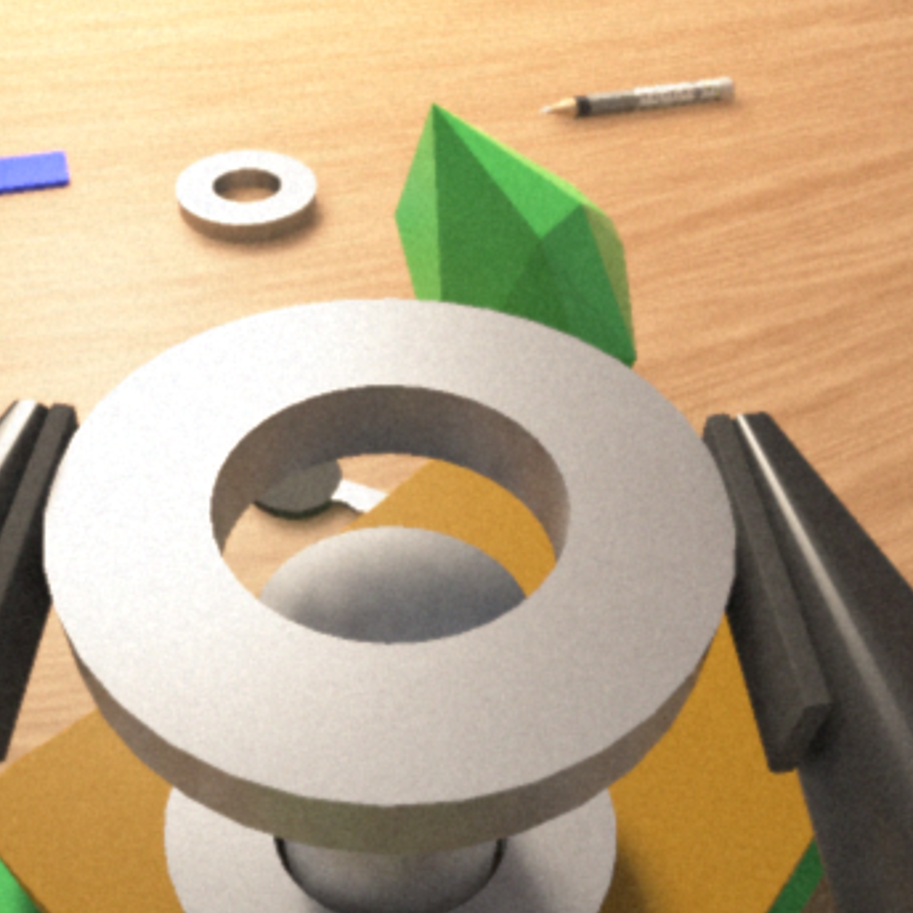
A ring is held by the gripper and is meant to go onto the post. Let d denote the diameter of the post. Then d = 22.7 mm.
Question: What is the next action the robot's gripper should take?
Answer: It's lined up and straight, so push it straight on.
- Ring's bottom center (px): (389,568)
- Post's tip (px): (393,629)
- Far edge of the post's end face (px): (394,527)
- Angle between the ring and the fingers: 90°
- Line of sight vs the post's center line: 35°
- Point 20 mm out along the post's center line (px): (396,464)
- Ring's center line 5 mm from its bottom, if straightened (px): (389,527)
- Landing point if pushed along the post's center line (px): (388,629)
